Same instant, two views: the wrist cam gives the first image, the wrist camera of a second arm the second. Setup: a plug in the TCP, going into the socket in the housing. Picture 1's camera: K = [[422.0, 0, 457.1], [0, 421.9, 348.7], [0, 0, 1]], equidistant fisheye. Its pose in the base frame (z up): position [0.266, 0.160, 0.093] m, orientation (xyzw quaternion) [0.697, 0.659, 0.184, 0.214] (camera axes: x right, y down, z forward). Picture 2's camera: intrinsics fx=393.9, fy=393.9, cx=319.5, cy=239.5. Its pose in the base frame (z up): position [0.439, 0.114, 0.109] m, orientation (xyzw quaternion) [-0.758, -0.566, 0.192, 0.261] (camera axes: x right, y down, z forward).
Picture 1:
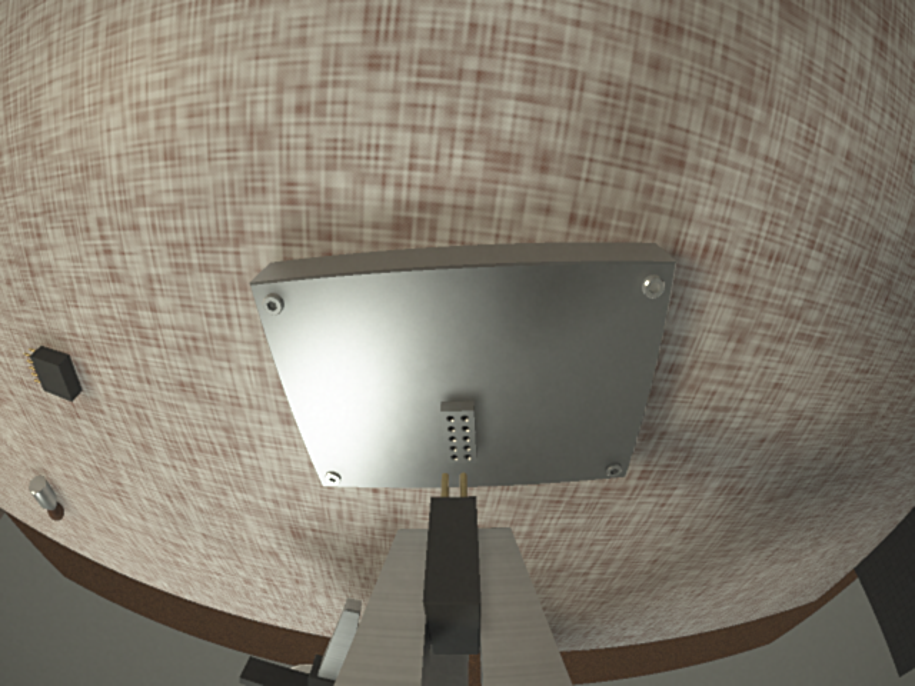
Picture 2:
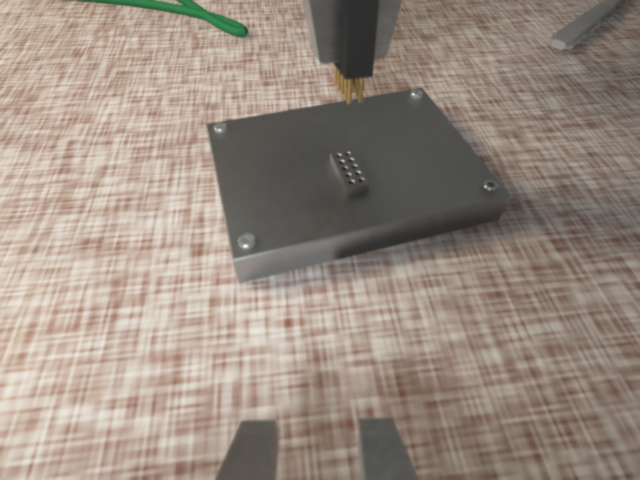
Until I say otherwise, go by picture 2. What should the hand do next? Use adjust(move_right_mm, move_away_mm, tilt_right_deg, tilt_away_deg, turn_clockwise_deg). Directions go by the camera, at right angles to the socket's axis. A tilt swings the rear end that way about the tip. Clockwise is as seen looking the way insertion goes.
adjust(2.3, -6.3, 1, -8, -2)
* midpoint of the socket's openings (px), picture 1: [459, 438]
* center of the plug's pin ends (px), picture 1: [455, 500]
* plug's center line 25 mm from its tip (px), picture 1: [454, 606]
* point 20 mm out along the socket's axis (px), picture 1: [457, 501]
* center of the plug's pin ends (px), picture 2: [347, 92]
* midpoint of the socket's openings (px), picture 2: [349, 167]
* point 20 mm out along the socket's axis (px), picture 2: [353, 118]
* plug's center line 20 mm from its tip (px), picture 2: [351, 21]
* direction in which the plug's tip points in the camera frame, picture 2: [0.01, 0.72, 0.70]
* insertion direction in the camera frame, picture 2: [0.00, 0.61, 0.79]
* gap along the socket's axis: 24.6 mm
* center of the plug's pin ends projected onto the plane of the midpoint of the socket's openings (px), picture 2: [343, 155]
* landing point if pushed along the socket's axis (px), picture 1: [458, 419]
